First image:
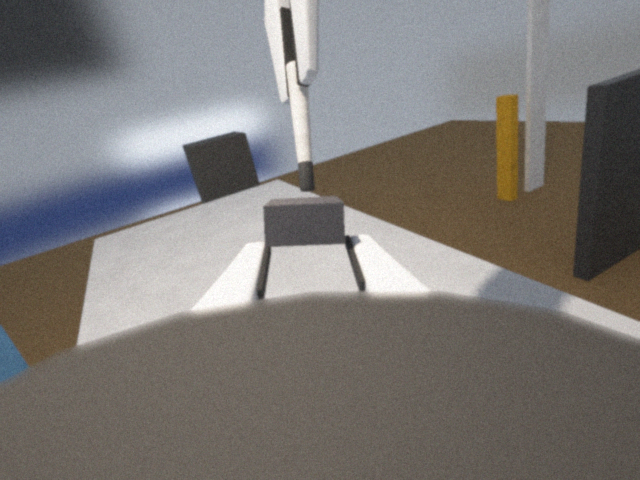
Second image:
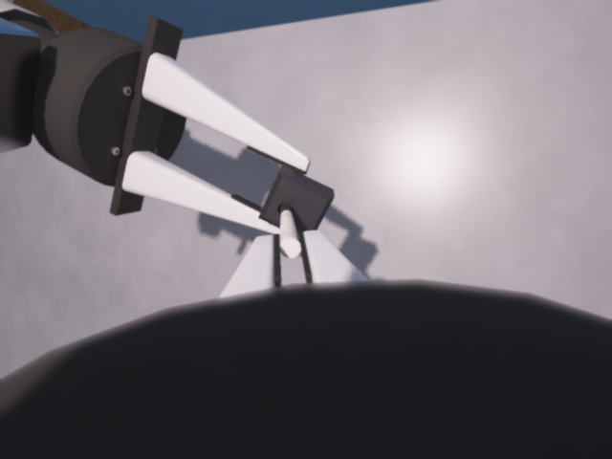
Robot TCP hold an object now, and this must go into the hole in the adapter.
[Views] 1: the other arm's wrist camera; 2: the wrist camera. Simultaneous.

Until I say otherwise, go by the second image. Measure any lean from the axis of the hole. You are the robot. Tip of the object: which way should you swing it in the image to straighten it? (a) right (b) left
a
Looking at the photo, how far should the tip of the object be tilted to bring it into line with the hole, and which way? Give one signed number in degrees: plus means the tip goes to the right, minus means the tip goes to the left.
6°
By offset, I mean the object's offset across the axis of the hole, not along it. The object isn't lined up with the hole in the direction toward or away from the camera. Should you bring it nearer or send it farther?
Farther
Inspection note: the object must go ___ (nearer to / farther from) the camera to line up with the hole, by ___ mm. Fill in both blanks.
Farther from, 2 mm
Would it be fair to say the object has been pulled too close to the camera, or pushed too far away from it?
pulled
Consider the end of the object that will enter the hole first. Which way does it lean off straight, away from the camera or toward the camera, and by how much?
Away from the camera, 2°
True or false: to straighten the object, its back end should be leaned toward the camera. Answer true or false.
false
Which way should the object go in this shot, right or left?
It should go left.
